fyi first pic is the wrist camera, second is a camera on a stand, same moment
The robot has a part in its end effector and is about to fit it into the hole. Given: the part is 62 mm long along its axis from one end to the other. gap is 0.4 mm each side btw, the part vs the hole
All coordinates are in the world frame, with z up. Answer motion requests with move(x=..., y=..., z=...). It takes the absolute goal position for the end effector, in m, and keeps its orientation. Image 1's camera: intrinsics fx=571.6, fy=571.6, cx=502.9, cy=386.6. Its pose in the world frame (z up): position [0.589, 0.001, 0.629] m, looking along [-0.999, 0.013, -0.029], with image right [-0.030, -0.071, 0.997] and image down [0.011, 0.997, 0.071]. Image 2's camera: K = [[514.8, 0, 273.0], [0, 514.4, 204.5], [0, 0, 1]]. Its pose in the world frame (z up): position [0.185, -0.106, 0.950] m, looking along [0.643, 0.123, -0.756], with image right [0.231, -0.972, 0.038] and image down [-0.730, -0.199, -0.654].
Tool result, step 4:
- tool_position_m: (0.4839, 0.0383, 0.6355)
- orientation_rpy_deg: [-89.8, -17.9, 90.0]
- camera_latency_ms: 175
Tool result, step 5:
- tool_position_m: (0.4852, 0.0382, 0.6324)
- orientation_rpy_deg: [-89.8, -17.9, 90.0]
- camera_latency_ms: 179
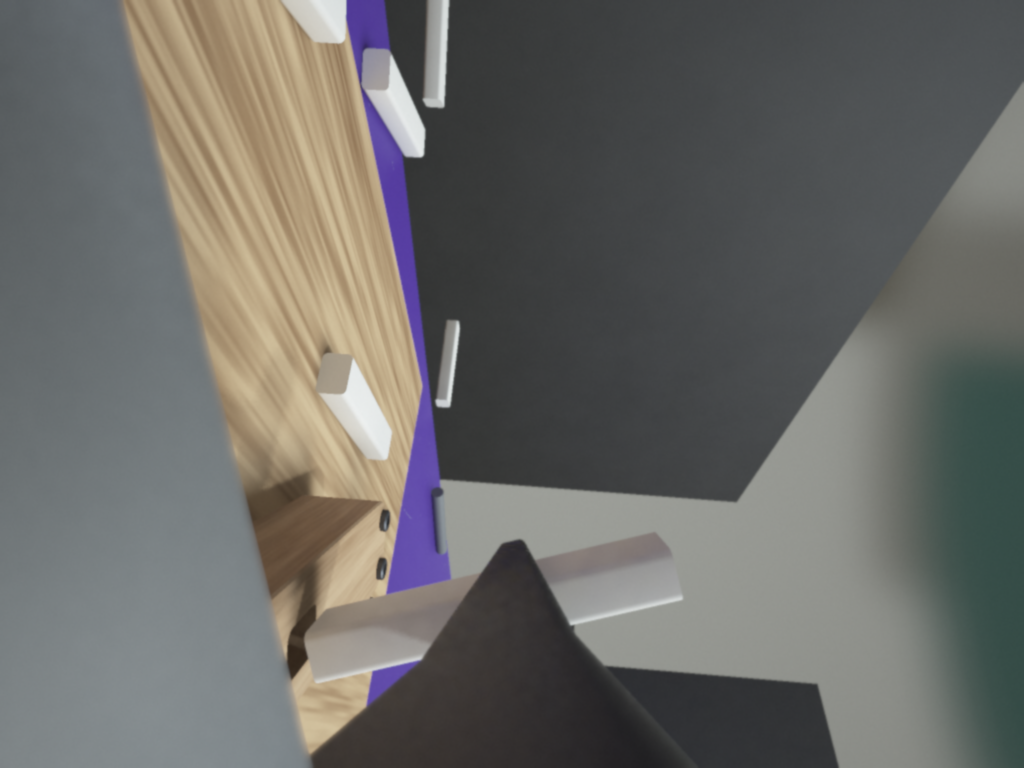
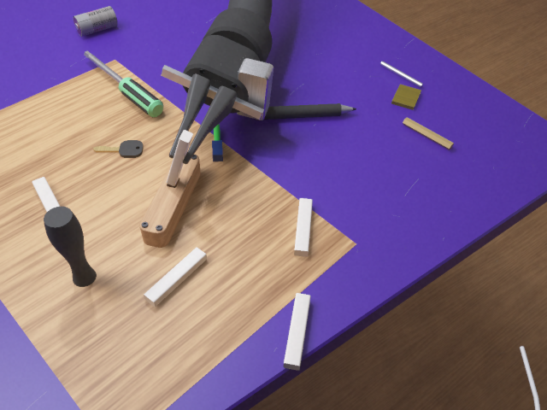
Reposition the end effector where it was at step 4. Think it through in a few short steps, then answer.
Now at (0.4852, 0.0382, 0.6324)
Move by (-0.0013, 0.0001, 0.0031)
x: 0.4852 - 0.0013 = 0.4839
y: 0.0382 + 0.0001 = 0.0383
z: 0.6324 + 0.0031 = 0.6355
=> move(x=0.4839, y=0.0383, z=0.6355)
